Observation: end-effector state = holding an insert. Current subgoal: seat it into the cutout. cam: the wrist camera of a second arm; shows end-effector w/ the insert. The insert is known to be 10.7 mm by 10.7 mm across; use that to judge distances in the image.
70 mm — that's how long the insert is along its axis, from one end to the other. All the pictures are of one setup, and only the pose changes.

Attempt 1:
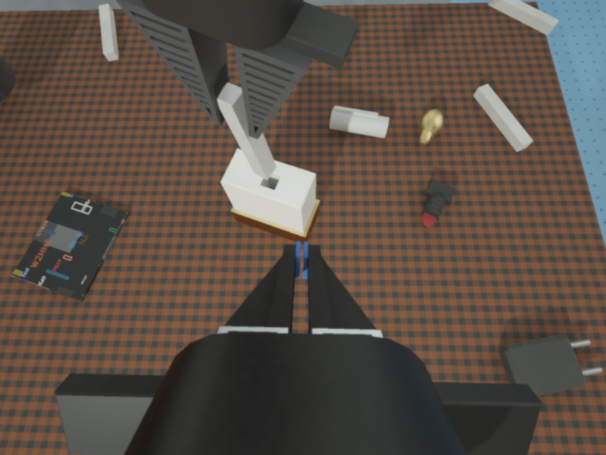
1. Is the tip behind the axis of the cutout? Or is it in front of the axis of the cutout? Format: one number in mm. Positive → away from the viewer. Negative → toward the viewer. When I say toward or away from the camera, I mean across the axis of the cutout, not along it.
0.6

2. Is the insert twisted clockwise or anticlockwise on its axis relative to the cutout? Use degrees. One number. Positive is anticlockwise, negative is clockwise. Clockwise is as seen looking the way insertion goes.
-12.2

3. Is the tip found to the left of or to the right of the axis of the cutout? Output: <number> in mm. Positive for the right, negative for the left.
-1.4

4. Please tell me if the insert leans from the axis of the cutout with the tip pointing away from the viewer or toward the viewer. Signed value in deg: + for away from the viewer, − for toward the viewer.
-4.2
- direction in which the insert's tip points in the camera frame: [0.15, 0.38, 0.91]

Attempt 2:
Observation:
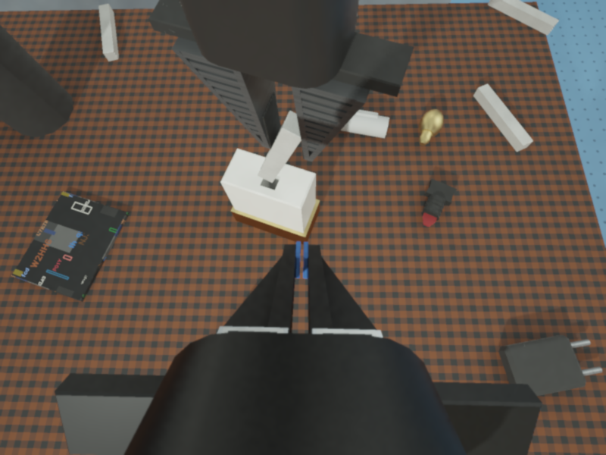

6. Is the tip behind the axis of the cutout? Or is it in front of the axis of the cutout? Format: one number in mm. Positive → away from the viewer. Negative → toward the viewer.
1.6

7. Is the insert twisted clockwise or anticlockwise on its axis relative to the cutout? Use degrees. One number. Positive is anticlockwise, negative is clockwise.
0.3

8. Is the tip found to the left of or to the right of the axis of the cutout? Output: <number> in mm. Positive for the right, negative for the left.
-0.3

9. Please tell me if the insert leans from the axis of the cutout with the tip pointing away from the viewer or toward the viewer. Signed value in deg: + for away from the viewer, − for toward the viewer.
13.0
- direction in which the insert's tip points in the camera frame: [-0.29, 0.19, 0.94]

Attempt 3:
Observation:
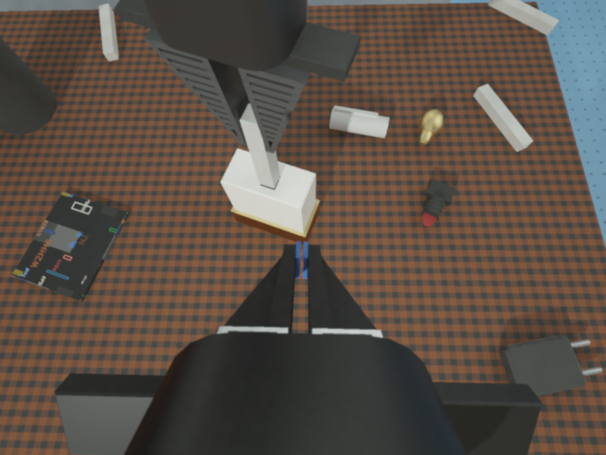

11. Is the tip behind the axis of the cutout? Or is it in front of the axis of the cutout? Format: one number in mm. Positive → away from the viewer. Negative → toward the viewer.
0.0

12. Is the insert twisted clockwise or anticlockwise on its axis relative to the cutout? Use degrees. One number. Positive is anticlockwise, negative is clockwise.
0.0

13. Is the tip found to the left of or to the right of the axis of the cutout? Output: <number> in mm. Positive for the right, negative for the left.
0.0

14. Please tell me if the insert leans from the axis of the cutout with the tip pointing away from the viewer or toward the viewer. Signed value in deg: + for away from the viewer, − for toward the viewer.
0.0
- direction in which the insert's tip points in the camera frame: [0.03, 0.34, 0.94]

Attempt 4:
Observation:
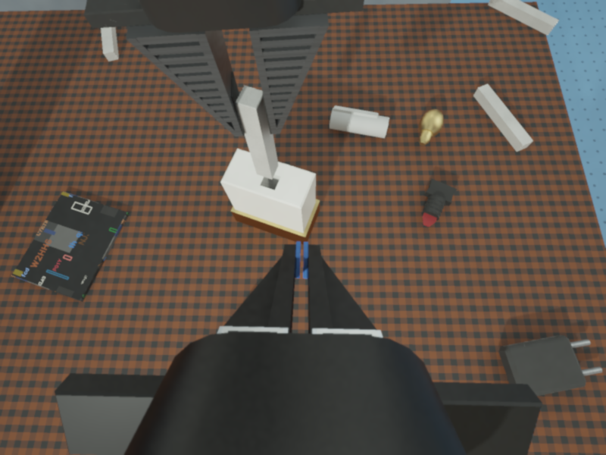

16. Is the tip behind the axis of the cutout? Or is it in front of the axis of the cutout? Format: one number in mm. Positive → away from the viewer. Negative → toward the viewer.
0.1

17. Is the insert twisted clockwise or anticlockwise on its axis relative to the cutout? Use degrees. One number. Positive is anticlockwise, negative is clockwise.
0.0

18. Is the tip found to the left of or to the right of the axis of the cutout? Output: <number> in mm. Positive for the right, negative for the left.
0.0

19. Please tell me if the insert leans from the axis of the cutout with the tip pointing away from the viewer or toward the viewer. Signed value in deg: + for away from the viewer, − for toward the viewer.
0.1
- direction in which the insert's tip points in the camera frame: [0.03, 0.34, 0.94]
